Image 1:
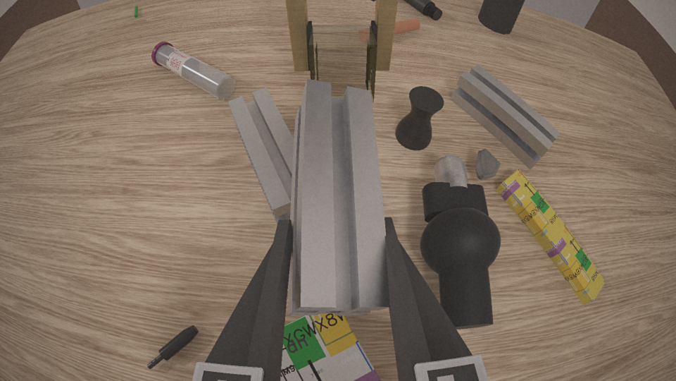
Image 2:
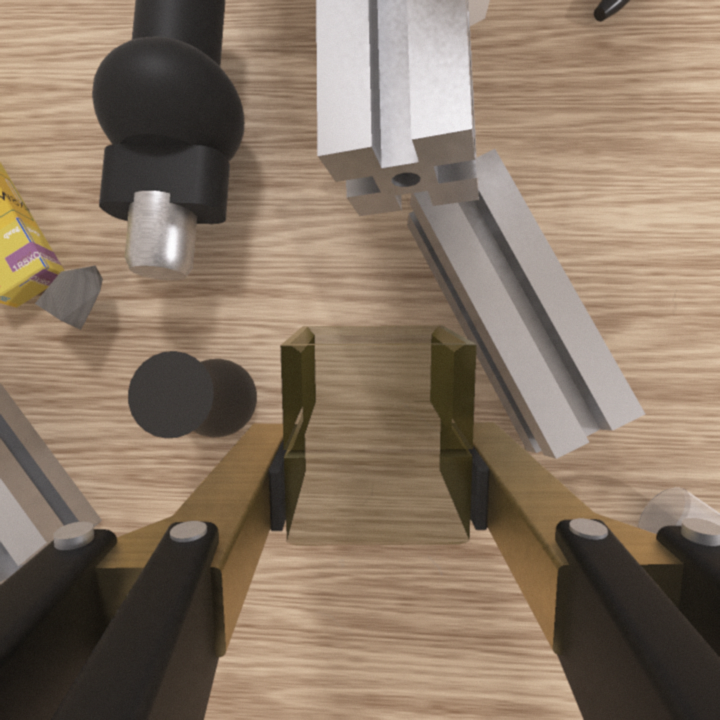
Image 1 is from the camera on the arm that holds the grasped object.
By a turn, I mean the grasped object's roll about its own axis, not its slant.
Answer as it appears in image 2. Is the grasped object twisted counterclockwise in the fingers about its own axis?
Yes
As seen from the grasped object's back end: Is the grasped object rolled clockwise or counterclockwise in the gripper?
Clockwise
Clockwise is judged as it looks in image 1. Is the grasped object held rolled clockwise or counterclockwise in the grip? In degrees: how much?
Clockwise, 16°
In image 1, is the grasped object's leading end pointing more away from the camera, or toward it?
Away
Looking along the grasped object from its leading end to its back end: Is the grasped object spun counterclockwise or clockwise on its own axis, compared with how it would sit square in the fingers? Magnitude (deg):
Counterclockwise, 16°
